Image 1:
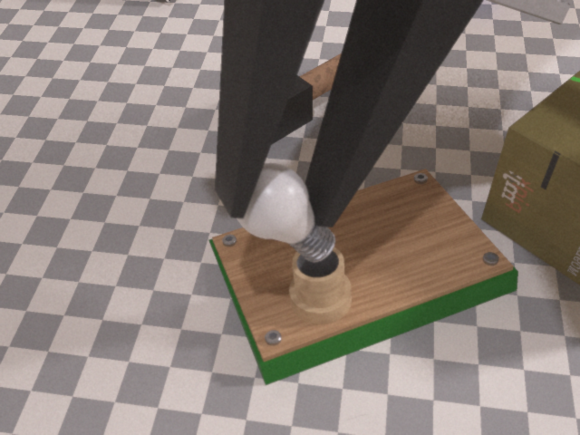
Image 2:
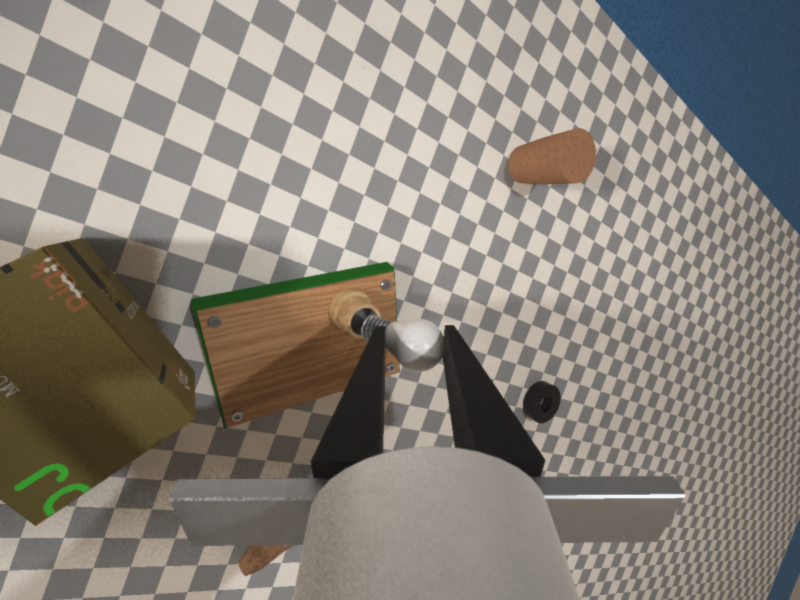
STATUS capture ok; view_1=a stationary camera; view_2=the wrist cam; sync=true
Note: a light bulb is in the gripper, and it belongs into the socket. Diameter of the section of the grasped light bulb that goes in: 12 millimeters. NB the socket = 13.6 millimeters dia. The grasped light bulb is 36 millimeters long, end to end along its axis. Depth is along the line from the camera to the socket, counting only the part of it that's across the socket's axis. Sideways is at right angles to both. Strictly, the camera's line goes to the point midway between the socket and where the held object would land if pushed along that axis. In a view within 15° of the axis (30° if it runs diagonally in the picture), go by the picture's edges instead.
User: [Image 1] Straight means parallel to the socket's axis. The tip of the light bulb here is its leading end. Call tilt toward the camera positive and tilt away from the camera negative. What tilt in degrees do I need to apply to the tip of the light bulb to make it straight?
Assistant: +4°
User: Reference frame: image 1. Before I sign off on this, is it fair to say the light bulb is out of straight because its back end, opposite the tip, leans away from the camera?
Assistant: No
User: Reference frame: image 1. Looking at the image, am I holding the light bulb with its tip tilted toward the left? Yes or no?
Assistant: No
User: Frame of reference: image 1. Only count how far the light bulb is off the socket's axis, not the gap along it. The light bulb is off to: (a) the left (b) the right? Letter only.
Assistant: b
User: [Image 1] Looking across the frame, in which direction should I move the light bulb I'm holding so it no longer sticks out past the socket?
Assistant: To the left.
